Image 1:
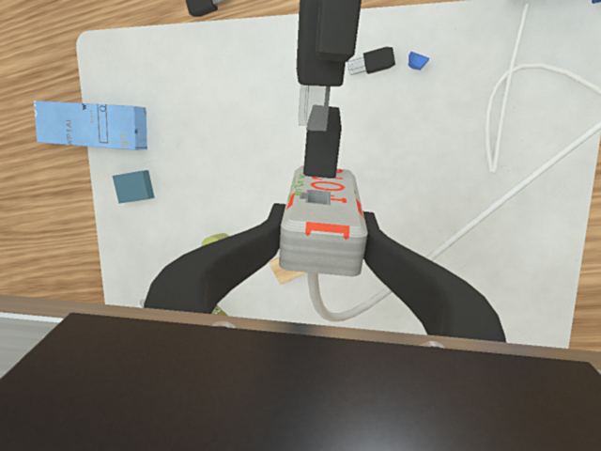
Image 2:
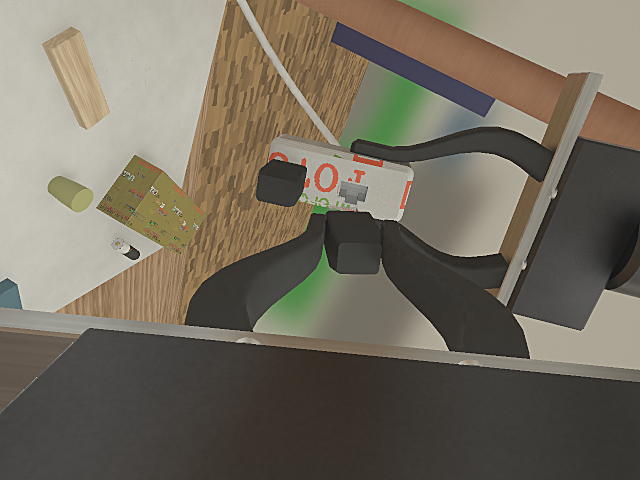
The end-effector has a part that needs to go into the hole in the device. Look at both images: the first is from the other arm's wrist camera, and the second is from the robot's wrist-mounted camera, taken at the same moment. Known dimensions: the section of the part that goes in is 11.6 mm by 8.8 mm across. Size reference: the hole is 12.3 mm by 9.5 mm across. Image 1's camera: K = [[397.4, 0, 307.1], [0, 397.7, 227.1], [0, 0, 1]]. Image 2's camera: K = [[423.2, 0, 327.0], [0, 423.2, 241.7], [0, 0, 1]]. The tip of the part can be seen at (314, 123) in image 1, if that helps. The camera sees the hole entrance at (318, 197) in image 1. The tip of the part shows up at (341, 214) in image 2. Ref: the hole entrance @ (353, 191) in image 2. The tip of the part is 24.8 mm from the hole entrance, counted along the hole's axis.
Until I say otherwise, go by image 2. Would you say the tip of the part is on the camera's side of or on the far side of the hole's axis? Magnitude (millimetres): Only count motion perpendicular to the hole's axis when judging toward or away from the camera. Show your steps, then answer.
Image 2: tip at (341, 214), hole at (353, 191)
Image 1: tip at (314, 123), hole at (318, 197)
Let g be the gap along the axis, d the offset away from image 2's camera, and s the offset to the right in image 2
s ≈ -2.9 mm
In image 2 it looks 9.7 mm out along the axis: 0.25 g + 0.97 d + 0.03 s = 9.7
In image 1 it looks 24.3 mm out along the axis: 0.94 g - 0.01 d - 0.35 s = 24.3
Solving: g = 24.8 mm, d = 3.7 mm
Answer: Far side, 3.7 mm
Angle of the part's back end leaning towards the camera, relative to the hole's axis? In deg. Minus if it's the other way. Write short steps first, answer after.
Tip at (341, 214)
30 mm back along its center line: (353, 244)
If it were straight, that would be at (335, 240)
The difference has a component of 0.6 px away from the camera
At about 2.75 px/mm, that's 0.6 / 2.75 = 0.2 mm
Its back end leans asin(0.2 / 30) = 0° that way
Answer: 0
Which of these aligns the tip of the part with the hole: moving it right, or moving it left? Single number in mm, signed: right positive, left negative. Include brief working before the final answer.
Tip at (341, 214), hole at (353, 191)
Gap along the axis ≈ 24.8 mm
Pushed straight in, it lands at (345, 197)
Its miss has a component of 6.5 px left
Scale that way ≈ 2.19 px/mm
Offset = 6.5 / 2.19 = 3.0 mm
Answer: 3.0
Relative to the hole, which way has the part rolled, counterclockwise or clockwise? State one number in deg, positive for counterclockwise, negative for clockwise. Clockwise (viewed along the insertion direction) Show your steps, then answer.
Across its tip, its midline runs from (327, 213) to (355, 214)
Matched to the hole, that would run from (327, 211) to (355, 216)
So it's rolled about 7° counterclockwise
Answer: 7
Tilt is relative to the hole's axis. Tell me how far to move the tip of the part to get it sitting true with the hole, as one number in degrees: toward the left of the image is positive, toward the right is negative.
-12°
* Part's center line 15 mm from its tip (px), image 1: (318, 78)
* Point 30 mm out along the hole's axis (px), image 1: (327, 110)
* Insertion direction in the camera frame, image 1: [-0.08, 0.90, 0.42]
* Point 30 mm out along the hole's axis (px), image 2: (349, 210)
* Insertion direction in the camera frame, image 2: [0.10, -0.36, 0.93]
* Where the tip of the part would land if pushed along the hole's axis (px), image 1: (308, 193)
